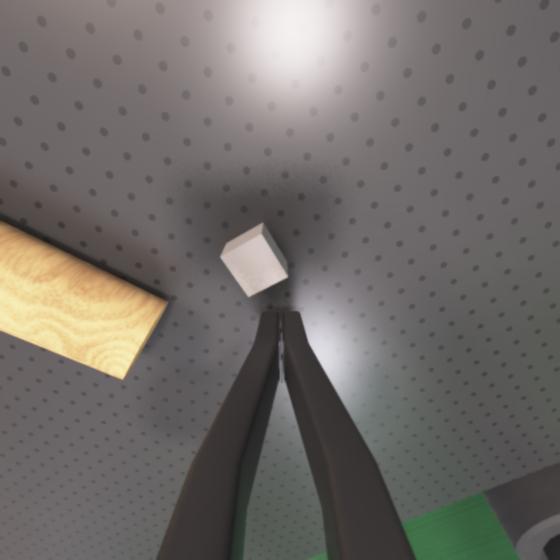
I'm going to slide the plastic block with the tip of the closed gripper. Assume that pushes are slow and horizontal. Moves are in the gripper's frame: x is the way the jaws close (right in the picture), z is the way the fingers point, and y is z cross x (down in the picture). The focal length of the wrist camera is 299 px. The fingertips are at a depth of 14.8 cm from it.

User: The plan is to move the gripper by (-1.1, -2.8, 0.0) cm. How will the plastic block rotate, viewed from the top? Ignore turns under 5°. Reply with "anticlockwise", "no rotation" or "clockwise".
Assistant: clockwise
